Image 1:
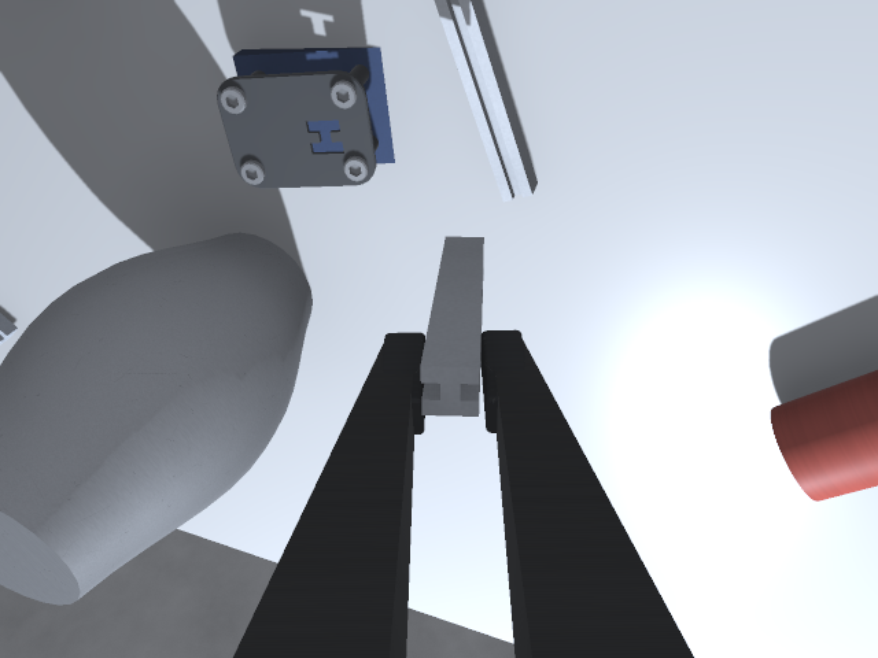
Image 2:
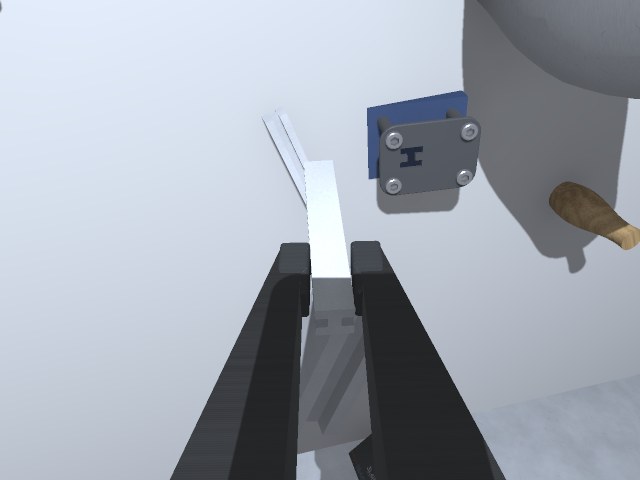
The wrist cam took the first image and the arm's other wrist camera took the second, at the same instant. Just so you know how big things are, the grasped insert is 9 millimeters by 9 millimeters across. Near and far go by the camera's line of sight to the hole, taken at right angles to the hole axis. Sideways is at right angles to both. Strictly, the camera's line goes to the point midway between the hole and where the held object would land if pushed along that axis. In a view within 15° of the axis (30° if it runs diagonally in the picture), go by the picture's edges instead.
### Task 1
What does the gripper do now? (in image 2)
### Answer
Tilt the grasped insert's rear end 5° right and 7° toward the camera, pivoting on its leading end. Turn it 3° counterclockwise, as seen from its rear end. Shift the grasped insert 32.2 mm right and 30.1 mm away from the camera. Then slide it straight in.
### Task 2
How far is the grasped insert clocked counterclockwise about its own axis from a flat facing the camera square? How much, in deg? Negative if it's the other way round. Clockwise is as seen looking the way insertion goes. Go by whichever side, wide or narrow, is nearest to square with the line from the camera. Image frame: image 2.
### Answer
-4
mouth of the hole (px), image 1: [325, 137]
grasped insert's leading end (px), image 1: [464, 254]
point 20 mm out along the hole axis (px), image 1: [304, 164]
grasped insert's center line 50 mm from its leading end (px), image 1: [453, 361]
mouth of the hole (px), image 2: [411, 158]
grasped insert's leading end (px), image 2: [318, 172]
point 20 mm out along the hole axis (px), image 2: [425, 180]
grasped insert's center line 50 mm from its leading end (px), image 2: [331, 291]
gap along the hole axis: 37.5 mm
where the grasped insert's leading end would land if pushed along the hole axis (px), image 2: [308, 129]
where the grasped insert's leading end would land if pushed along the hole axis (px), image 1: [474, 190]
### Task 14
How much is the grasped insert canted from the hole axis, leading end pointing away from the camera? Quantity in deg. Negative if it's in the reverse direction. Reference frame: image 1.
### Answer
8
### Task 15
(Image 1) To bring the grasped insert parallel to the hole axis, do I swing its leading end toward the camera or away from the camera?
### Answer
toward
